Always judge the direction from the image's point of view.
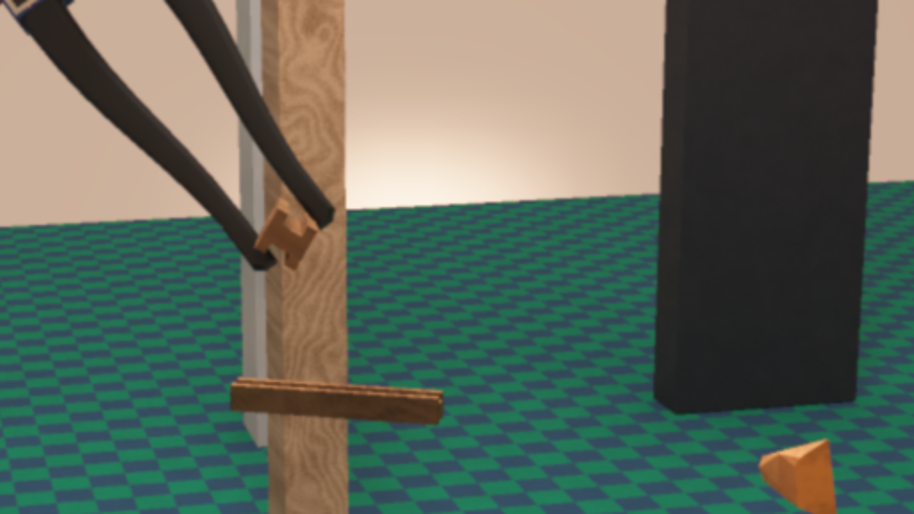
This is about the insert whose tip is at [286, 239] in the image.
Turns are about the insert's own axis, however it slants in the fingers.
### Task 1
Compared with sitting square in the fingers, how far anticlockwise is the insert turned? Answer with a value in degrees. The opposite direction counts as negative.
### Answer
23
